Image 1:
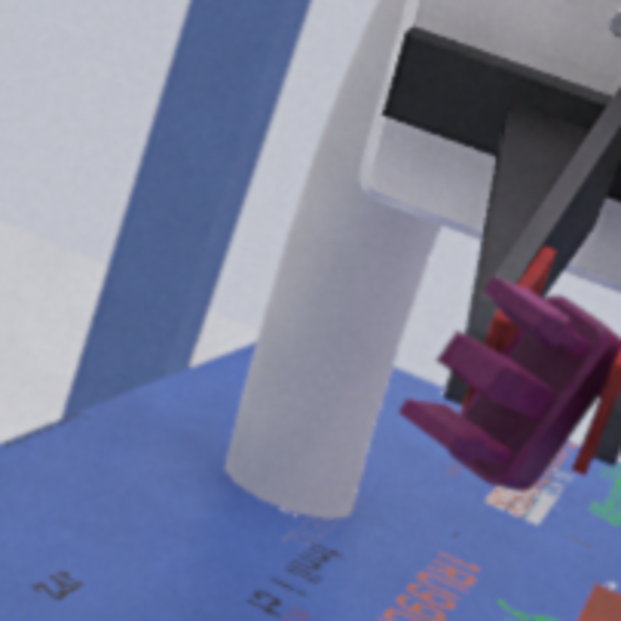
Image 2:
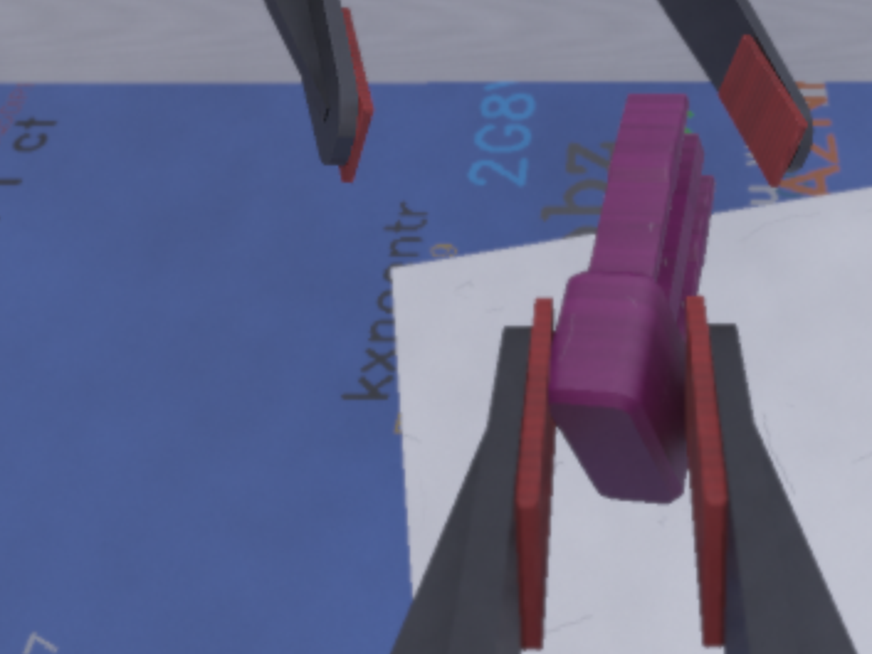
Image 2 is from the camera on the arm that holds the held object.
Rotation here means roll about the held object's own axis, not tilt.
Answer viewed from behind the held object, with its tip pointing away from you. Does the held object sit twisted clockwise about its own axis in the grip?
no
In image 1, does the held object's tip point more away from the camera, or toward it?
toward
